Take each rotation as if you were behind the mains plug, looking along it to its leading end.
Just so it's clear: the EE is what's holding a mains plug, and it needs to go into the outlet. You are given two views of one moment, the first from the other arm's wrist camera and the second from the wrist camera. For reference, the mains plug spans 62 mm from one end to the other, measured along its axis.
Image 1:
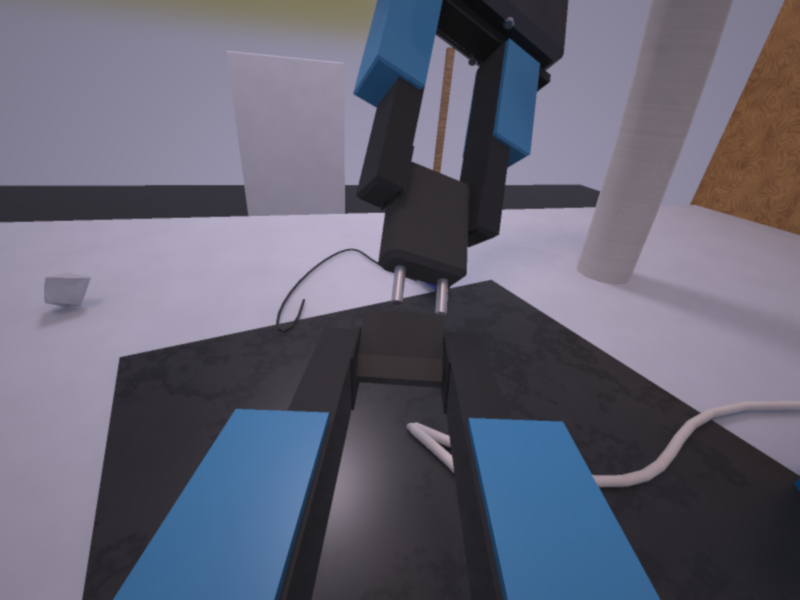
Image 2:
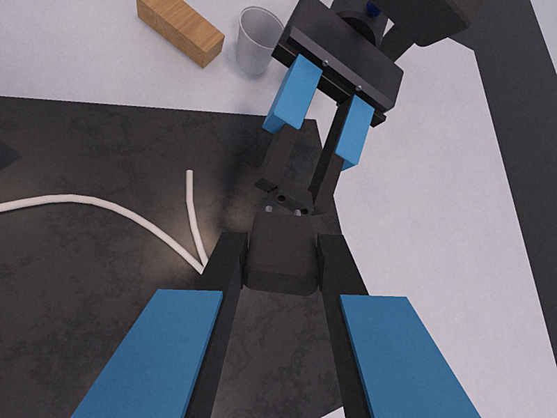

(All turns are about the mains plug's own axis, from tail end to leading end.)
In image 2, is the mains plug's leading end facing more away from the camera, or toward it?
away

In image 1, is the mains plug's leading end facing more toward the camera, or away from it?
toward

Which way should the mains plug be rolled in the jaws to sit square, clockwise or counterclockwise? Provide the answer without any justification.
counterclockwise
